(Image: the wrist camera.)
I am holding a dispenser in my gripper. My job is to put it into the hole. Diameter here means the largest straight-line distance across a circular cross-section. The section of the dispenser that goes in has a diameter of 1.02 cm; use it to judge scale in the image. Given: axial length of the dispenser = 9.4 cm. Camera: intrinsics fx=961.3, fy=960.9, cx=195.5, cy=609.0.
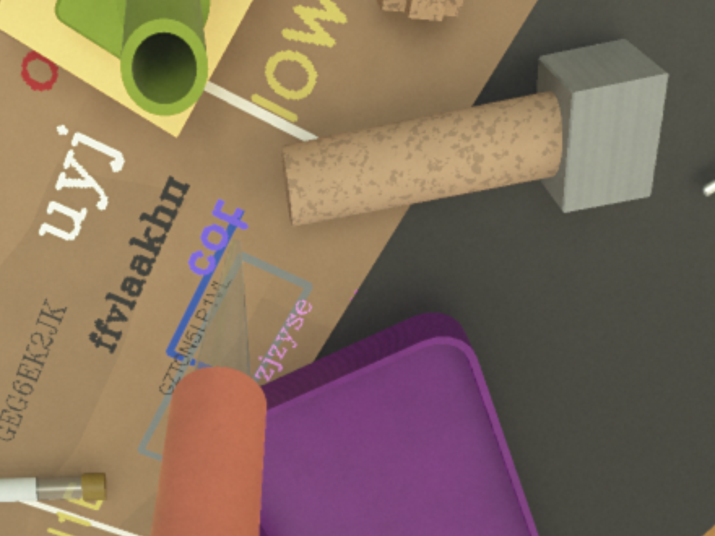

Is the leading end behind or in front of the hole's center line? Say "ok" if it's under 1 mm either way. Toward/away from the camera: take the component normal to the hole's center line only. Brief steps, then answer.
Leading end at [235, 244], hole at [164, 69]
Gap along the axis ≈ 8.7 mm
Pushed straight in, it lands at [232, 224]
Its miss has a component of 161.1 px away from the viewer
Scale that way ≈ 5.96 px/mm
Offset = 161.1 / 5.96 = 27.0 mm
Final answer: behind
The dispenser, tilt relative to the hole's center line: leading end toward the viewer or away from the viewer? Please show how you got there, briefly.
If it were straight, the dispenser would be seen about 24° from end-on
It's seen about 32° from end-on
Its tail end leans 32 - 24 = 8° away from the viewer, so its leading end points toward the viewer
Final answer: toward
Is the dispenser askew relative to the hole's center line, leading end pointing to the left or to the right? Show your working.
Leading end at [235, 244]
50 mm back along its center line: [215, 434]
If it were straight, that would be at [255, 397]
The difference has a component of 43.0 px to the left
At about 6.95 px/mm, that's 43.0 / 6.95 = 6.2 mm
Its tail end leans asin(6.2 / 50) = 7° that way, so its leading end points to the right
Final answer: right
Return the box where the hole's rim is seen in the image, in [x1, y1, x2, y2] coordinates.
[131, 32, 196, 103]
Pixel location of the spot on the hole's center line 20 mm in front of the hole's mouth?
[165, 109]
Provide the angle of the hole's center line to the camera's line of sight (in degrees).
15
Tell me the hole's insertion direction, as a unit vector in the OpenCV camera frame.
[-0.03, -0.70, 0.71]
